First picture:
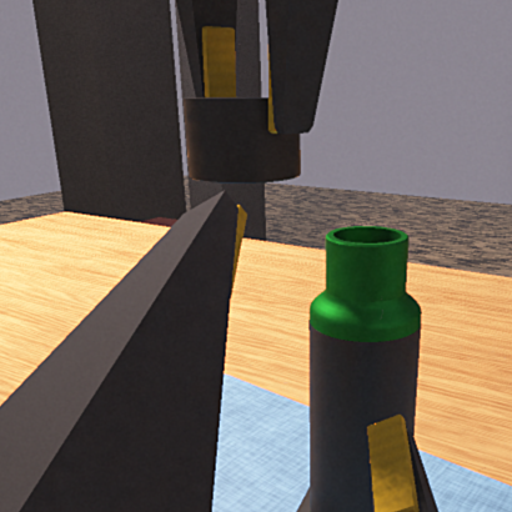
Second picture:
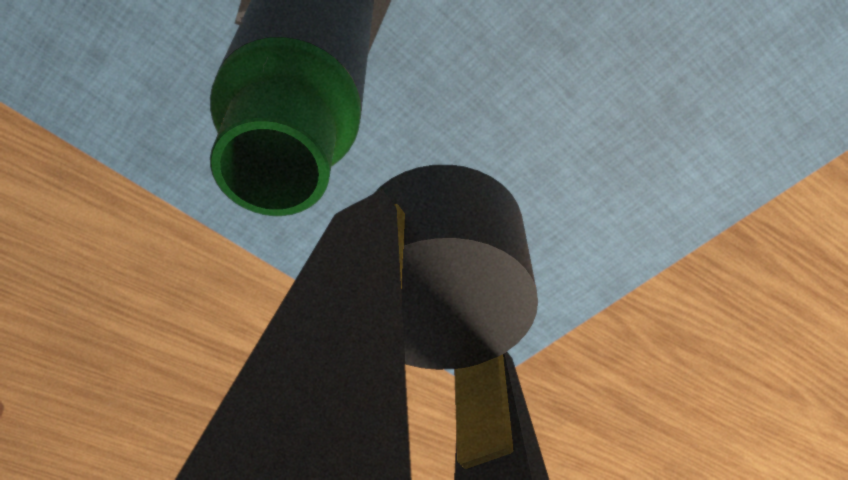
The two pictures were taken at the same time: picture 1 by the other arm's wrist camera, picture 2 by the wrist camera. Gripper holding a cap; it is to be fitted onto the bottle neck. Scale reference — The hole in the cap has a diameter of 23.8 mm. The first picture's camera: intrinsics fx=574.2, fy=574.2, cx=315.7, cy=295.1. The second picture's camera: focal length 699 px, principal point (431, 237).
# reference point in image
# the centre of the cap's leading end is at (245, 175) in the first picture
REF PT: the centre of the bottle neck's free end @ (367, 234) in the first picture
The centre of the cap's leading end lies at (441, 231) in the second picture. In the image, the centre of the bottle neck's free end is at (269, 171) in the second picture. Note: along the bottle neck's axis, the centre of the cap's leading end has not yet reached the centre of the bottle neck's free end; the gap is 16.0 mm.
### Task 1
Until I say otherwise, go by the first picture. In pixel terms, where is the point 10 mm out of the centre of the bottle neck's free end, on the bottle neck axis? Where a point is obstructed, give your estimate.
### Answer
(368, 197)

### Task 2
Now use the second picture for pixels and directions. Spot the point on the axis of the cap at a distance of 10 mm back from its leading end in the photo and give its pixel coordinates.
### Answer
(443, 270)

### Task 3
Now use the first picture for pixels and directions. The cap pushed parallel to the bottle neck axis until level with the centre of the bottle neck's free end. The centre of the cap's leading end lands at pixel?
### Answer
(248, 236)

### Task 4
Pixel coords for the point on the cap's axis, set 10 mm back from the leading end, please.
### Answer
(243, 135)

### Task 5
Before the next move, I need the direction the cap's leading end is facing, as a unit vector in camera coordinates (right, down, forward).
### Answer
[0.00, 0.94, 0.34]

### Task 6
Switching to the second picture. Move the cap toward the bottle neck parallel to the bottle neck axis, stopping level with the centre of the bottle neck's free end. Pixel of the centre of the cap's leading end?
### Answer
(438, 178)

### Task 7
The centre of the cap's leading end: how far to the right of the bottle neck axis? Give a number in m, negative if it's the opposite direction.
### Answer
0.032

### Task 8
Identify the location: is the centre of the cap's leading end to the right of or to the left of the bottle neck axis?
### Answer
Right

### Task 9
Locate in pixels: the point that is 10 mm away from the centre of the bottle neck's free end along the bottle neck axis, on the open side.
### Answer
(261, 202)
